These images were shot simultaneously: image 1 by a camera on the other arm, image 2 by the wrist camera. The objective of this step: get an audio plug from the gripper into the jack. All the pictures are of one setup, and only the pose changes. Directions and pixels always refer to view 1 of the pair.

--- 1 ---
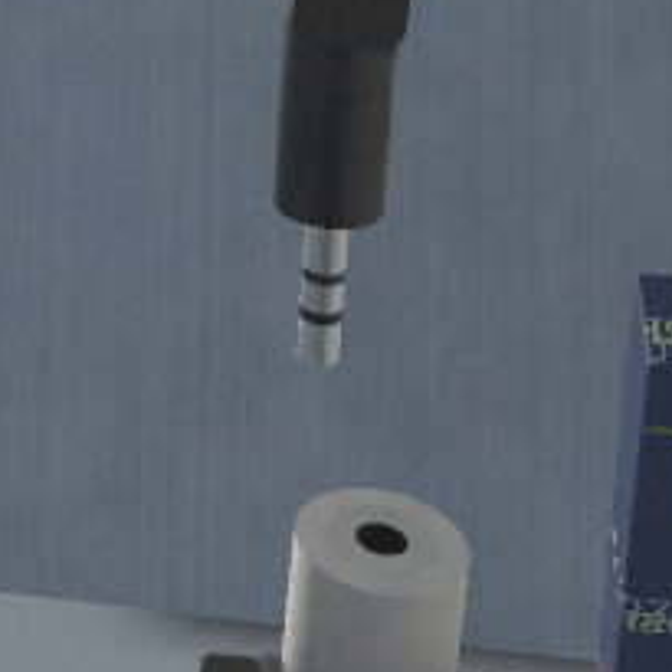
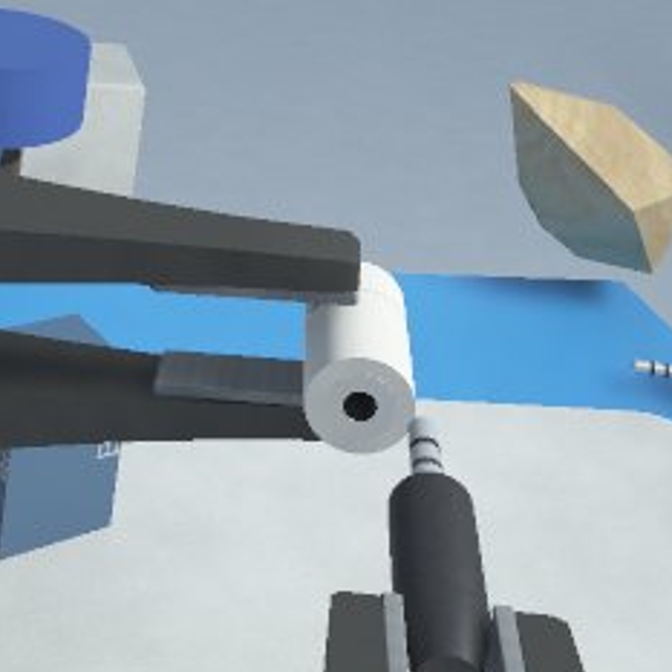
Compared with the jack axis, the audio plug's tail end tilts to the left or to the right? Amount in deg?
1.6° left
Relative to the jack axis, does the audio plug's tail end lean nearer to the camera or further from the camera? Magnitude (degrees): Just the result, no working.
1.3° nearer
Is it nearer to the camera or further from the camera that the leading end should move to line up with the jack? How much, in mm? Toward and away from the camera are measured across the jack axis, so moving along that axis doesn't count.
5.8 mm nearer
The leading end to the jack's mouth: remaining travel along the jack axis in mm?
11.3 mm

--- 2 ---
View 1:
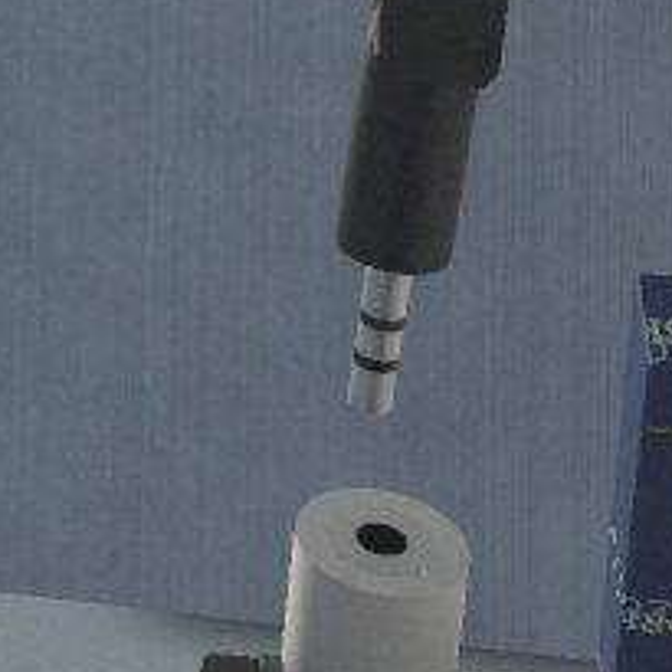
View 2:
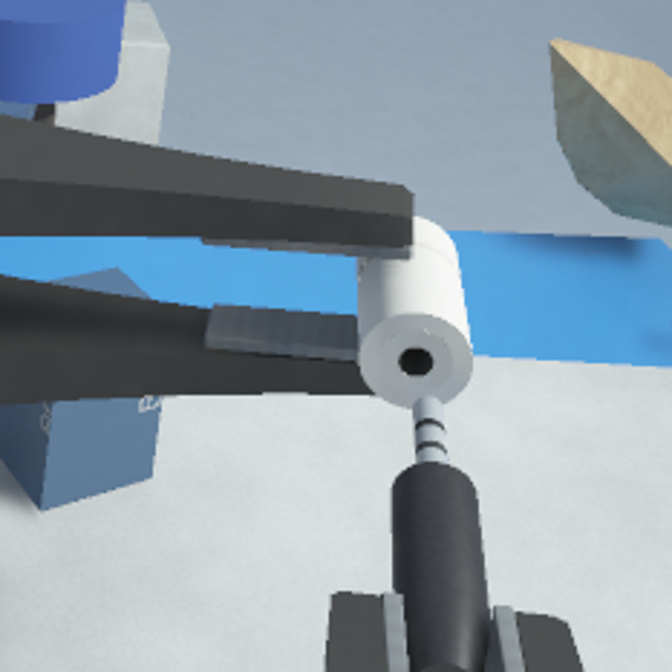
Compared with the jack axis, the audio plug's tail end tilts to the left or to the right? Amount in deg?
2.2° right
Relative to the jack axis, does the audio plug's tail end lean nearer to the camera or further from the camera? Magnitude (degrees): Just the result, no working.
0.8° nearer
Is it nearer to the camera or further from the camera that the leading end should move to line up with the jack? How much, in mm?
0.3 mm nearer
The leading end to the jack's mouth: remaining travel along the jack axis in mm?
10.9 mm
